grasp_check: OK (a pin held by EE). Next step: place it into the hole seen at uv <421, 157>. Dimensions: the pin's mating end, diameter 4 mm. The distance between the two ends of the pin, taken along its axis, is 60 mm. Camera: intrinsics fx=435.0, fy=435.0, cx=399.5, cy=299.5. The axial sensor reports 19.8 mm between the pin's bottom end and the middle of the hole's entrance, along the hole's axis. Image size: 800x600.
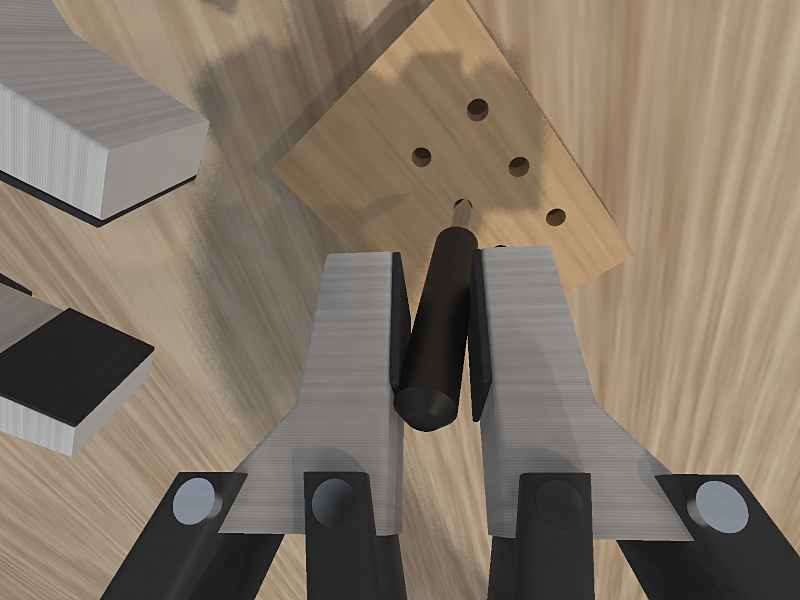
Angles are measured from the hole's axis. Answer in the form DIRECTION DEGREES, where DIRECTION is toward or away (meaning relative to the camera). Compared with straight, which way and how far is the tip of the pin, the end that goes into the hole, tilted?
toward 5.1
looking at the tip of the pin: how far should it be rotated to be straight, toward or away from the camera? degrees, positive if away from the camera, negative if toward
+5.1°
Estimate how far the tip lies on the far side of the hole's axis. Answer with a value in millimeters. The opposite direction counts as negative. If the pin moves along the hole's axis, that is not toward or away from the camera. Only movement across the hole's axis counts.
2
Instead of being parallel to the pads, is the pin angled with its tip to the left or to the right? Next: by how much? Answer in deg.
Right, 8.8°
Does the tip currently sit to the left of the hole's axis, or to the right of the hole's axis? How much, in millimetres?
Right, 12 mm
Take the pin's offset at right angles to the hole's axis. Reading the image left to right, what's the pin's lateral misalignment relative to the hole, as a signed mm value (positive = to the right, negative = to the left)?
+12 mm
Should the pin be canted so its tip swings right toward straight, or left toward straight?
Left
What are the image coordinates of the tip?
(465, 199)
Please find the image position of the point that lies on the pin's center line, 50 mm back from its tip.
(434, 359)
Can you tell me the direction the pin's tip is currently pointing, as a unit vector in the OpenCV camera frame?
[0.20, -0.63, 0.75]
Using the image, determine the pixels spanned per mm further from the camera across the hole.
3.8
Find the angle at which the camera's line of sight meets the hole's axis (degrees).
17.3°
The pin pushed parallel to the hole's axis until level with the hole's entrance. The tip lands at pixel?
(465, 170)
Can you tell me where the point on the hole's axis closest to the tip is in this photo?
(413, 183)
